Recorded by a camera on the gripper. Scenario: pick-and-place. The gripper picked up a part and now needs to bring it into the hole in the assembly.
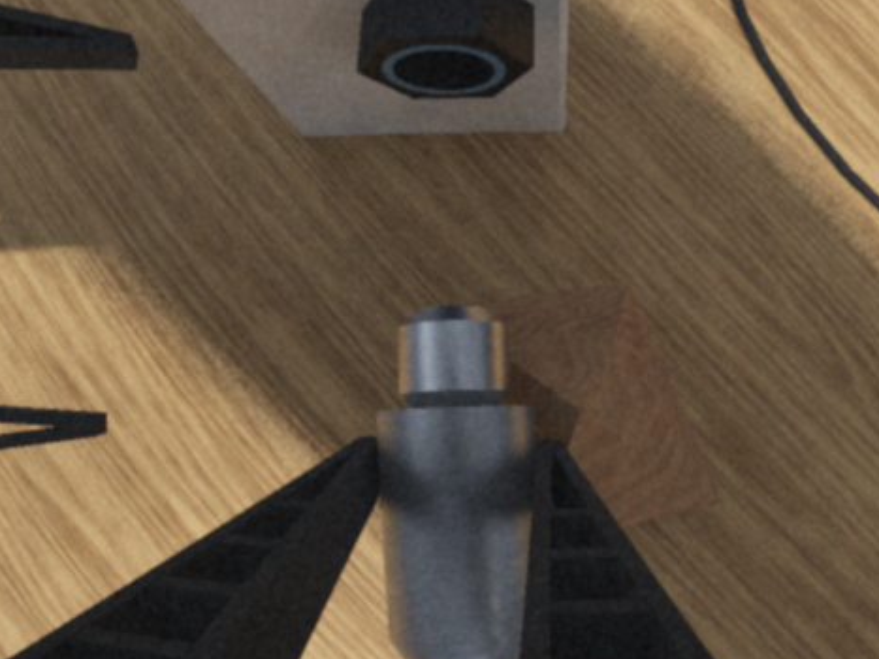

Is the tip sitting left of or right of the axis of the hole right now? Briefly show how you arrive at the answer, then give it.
Tip at (452, 311), hole at (443, 70)
Gap along the axis ≈ 38.4 mm
Pushed straight in, it lands at (459, 62)
Its miss has a component of 15.1 px right
Scale that way ≈ 6.4 px/mm
Offset = 15.1 / 6.4 = 2.4 mm
So: right
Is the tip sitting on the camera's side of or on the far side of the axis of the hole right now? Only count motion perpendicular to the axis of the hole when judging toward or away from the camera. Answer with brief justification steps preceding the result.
Tip at (452, 311), hole at (443, 70)
Gap along the axis ≈ 38.4 mm
Pushed straight in, it lands at (459, 62)
Its miss has a component of 8.8 px towards the camera
Scale that way ≈ 2.56 px/mm
Offset = 8.8 / 2.56 = 3.4 mm
So: camera's side
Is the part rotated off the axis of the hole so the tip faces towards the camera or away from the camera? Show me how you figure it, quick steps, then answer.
Tip at (452, 311)
30 mm back along its center line: (460, 522)
If it were straight, that would be at (451, 521)
The difference has a component of 1.5 px towards the camera
At about 1.06 px/mm, that's 1.5 / 1.06 = 1.4 mm
Its tail end leans asin(1.4 / 30) = 3° that way, so its tip points away from the camera
So: away
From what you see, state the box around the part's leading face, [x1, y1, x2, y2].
[413, 305, 490, 317]
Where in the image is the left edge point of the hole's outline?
(392, 69)
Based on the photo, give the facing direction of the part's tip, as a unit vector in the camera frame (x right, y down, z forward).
[-0.05, -0.98, 0.18]
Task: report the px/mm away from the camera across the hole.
2.5
